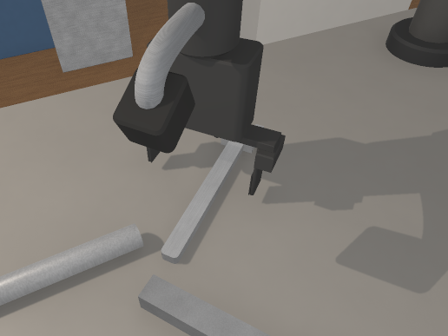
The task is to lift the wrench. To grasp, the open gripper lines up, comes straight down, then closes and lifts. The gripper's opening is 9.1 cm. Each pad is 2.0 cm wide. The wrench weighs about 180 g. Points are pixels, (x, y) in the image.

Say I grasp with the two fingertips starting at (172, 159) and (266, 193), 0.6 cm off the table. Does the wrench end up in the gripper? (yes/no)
yes
